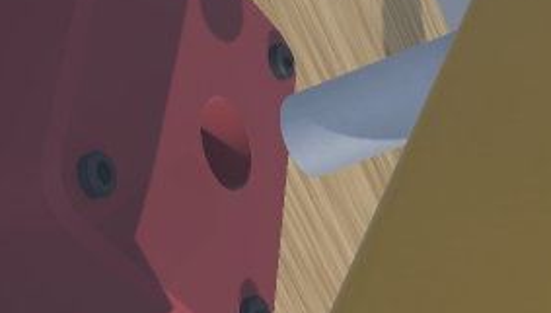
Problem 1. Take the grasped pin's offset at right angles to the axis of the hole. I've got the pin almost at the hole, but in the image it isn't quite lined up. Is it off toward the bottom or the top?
bottom
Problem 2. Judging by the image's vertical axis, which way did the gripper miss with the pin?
Down
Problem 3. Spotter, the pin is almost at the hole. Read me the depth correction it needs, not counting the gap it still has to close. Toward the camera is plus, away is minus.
-1.8 mm
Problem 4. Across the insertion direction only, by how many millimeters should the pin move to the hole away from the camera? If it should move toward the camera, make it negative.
+1.8 mm
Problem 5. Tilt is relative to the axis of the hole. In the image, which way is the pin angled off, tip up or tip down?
Tip down
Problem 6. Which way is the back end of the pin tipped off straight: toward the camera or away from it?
The back end is tipped toward the camera.
